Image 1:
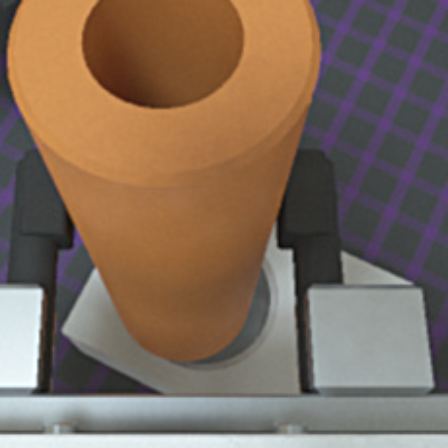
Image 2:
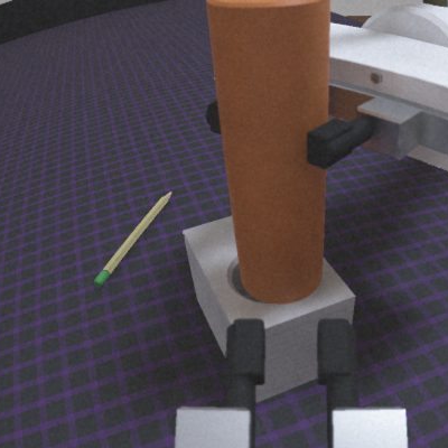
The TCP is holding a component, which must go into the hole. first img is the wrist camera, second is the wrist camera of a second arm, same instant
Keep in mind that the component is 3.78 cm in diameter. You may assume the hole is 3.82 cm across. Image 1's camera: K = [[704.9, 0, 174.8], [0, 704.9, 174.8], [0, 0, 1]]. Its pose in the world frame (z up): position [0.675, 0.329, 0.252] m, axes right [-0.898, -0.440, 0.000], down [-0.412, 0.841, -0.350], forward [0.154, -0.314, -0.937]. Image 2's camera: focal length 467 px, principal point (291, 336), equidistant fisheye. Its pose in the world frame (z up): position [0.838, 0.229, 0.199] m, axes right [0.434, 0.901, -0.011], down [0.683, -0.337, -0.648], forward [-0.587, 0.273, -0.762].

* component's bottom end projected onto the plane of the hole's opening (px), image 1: (183, 294)
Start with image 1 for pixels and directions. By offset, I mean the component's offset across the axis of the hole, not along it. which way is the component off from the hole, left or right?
left
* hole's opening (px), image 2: (271, 271)
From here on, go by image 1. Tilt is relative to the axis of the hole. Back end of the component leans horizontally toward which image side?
Left
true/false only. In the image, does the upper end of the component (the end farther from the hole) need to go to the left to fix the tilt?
false
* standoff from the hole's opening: 2.2 mm
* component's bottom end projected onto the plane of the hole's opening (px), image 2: (281, 276)
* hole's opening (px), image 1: (204, 294)
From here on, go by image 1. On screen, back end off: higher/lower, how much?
Higher, 3°
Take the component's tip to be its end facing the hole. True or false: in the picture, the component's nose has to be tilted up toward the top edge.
True
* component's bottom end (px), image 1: (183, 293)
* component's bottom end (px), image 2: (281, 273)
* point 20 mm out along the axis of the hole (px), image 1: (207, 279)
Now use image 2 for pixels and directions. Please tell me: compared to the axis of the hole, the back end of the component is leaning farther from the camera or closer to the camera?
closer
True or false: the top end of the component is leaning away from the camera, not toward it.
False
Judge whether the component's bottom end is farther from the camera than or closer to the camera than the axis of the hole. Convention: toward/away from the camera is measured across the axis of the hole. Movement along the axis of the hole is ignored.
closer
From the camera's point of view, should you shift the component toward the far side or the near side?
The far side
